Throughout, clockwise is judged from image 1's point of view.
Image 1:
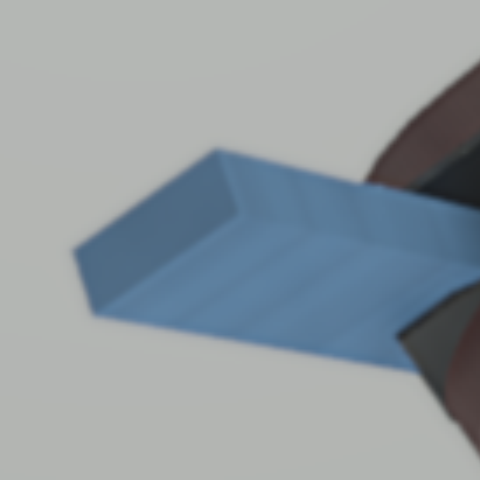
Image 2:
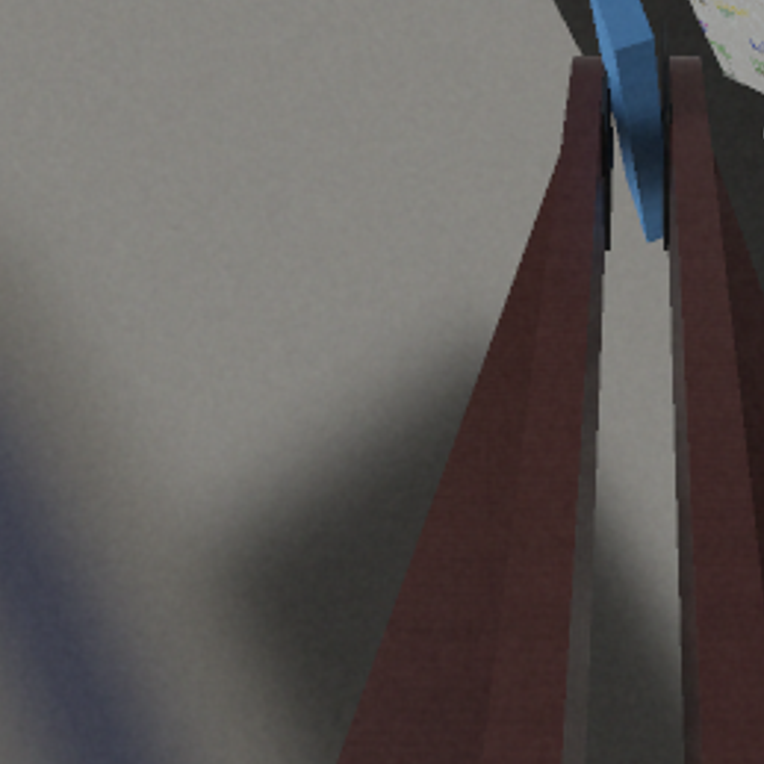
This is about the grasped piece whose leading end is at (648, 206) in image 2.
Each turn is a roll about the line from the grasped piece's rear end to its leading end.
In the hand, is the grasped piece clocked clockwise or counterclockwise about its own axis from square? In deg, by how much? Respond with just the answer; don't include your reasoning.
clockwise, 18.2 deg
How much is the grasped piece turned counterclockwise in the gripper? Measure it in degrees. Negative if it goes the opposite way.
-18.2
